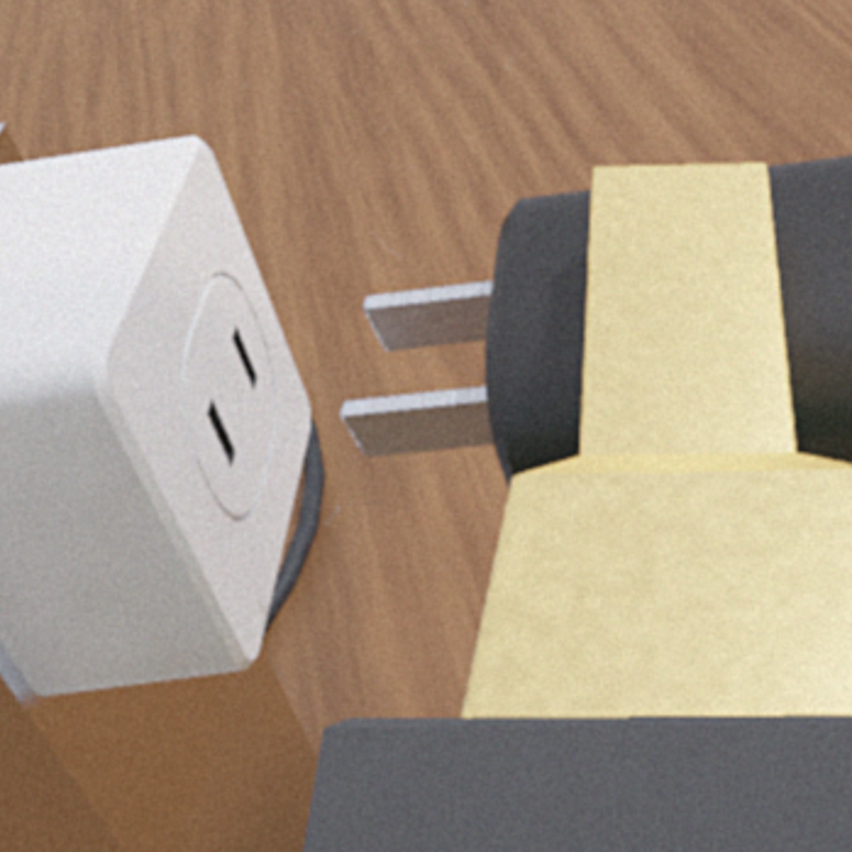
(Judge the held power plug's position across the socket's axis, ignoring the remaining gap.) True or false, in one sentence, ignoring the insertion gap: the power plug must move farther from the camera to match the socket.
True, it must move farther from the camera.
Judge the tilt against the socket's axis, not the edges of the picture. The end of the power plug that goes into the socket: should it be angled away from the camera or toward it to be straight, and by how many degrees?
Toward the camera, 6°
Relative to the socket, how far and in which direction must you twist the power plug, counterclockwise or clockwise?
Twist it 11° clockwise.
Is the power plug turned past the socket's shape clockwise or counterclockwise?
counterclockwise
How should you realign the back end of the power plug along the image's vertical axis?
Tilt it up
